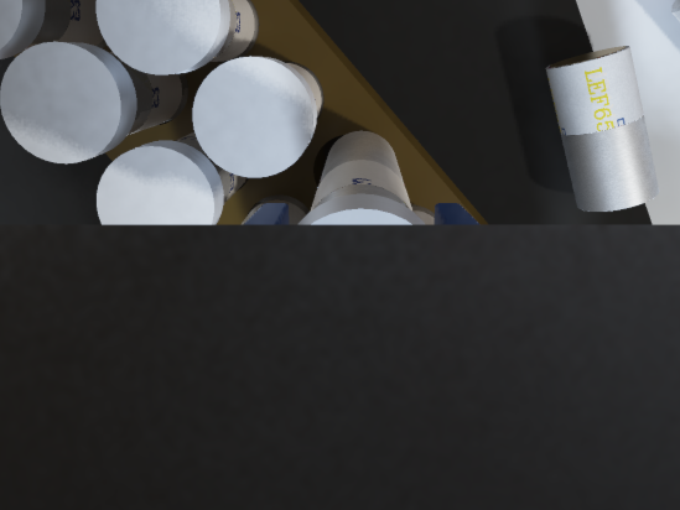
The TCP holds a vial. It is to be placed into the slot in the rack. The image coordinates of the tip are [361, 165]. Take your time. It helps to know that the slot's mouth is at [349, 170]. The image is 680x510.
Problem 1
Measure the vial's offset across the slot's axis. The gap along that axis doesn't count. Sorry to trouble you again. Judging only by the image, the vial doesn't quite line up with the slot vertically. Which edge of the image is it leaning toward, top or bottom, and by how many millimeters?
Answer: Top, 1.8 mm
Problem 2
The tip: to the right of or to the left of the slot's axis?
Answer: right
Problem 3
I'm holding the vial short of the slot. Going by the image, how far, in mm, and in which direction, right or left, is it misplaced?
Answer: 3.9 mm, right
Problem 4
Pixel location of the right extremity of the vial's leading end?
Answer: [393, 165]
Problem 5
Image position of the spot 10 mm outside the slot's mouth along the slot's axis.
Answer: [348, 175]
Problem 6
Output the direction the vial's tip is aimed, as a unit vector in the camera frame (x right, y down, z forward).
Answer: [0.00, -0.21, 0.98]
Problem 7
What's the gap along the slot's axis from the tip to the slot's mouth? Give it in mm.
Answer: Unclear from nearly end-on: about 0 to 3 mm. A look from the side would help.
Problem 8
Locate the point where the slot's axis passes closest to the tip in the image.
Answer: [349, 170]
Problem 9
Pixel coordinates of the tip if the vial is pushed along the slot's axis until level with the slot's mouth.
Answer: [361, 165]
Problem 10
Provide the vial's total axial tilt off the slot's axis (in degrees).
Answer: 1°
